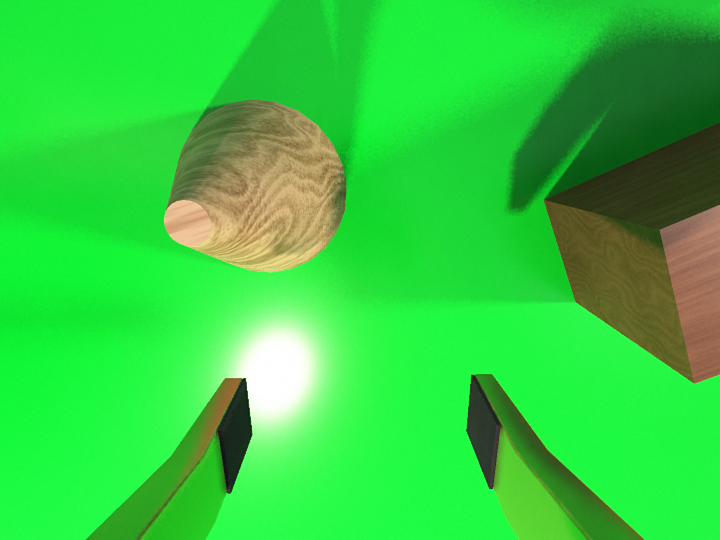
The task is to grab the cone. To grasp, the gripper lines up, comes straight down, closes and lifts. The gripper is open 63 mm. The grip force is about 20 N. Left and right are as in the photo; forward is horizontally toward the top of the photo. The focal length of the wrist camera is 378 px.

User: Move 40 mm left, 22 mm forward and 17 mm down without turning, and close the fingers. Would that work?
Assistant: No

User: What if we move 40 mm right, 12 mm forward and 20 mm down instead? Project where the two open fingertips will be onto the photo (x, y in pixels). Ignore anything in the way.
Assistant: (384, 336) and (575, 334)

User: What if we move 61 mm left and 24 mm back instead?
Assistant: (57, 475) and (264, 472)

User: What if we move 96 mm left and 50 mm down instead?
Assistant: (48, 330) and (202, 328)

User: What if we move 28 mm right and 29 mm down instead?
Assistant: (348, 354) and (521, 352)

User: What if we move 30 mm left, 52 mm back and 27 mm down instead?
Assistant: (202, 474) and (361, 471)

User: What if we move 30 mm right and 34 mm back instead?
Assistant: (355, 497) and (554, 493)
